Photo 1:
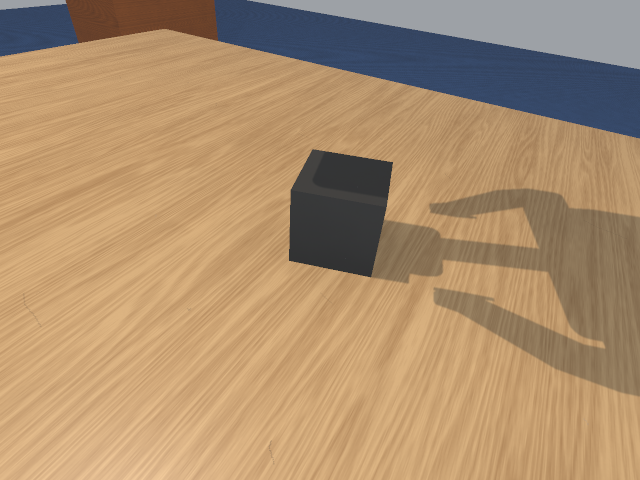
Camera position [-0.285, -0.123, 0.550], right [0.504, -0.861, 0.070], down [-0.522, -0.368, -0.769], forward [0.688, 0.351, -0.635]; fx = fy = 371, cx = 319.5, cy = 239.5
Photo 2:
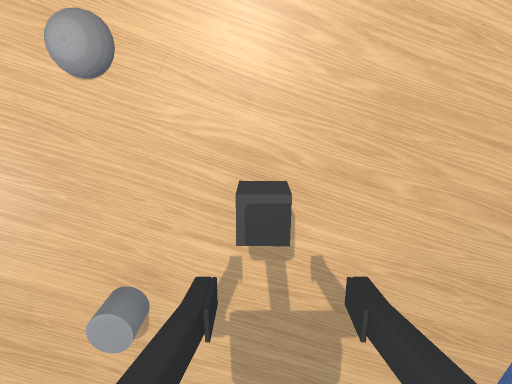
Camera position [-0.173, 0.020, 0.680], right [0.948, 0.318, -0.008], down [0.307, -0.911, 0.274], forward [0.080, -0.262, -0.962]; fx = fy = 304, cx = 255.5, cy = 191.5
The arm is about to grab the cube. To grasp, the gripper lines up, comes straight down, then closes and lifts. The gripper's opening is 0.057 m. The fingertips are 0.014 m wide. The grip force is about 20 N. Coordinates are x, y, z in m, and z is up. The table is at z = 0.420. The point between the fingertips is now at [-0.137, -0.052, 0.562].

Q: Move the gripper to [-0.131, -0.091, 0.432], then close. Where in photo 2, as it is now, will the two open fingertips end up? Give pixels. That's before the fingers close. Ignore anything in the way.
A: [231, 242] and [294, 242]

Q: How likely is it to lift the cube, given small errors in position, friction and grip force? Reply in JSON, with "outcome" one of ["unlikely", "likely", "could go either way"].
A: {"outcome": "unlikely"}
